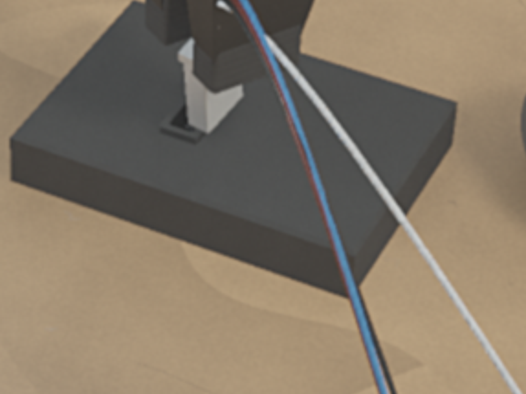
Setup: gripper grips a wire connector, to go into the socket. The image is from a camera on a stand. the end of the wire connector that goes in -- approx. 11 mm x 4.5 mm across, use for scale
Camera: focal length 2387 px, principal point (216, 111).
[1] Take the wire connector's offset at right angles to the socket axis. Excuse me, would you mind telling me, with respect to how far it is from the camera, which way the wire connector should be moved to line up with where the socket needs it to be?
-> Farther from the camera

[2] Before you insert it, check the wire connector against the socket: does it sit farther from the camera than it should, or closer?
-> Closer

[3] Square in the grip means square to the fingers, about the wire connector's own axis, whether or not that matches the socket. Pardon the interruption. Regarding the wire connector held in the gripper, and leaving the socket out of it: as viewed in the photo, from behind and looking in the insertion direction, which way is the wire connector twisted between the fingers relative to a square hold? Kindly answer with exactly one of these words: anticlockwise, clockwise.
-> anticlockwise

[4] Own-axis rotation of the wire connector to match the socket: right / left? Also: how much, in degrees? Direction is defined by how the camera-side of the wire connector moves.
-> 9.1° right

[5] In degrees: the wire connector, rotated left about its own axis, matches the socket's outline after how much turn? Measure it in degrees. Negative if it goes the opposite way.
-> -9.1

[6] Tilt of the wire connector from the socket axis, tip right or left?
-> Right

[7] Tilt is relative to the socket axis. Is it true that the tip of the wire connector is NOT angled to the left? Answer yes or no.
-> yes

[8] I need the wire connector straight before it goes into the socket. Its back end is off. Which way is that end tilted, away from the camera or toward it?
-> Toward the camera.

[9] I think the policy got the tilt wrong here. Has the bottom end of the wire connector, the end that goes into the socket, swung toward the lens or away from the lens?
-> away

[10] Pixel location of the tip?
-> (215, 109)

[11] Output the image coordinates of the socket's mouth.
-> (195, 110)

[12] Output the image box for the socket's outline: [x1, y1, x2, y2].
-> [167, 89, 221, 132]

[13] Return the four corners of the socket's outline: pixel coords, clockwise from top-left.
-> (196, 89), (221, 97), (193, 132), (167, 124)

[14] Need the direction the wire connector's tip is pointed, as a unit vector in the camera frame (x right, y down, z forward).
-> [0.04, 0.66, 0.75]

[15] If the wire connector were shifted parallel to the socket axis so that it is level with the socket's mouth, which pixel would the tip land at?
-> (215, 115)
